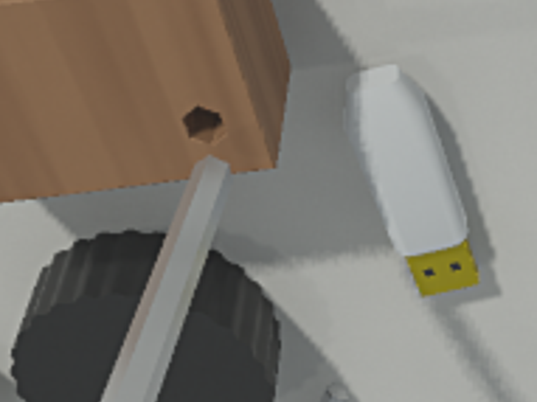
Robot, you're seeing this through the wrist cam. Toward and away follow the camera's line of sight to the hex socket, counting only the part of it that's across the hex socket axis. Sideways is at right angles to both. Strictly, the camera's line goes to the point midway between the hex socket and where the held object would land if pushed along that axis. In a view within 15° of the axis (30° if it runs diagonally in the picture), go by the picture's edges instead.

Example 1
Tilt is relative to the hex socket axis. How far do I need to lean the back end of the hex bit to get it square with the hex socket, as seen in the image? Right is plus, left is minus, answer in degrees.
4.9°
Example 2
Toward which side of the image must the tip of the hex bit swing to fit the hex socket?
Left
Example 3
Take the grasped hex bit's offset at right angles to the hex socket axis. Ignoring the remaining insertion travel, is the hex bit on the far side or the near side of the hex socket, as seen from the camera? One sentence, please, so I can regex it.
It is on the far side.
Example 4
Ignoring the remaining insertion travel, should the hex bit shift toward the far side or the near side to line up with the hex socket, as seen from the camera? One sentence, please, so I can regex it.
It should shift toward the near side.
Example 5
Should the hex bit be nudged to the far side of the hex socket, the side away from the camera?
No
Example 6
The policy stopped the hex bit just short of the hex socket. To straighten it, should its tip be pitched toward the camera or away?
Its tip should be pitched away from the camera.
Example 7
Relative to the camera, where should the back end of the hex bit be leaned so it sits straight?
Toward the camera
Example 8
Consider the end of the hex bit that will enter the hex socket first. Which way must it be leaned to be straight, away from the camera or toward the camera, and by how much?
Away from the camera, 2.7°
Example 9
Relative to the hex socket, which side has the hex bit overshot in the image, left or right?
Right
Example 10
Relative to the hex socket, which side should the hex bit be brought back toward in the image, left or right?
Left
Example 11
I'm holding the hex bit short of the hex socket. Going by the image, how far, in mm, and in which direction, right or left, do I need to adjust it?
3 mm, left
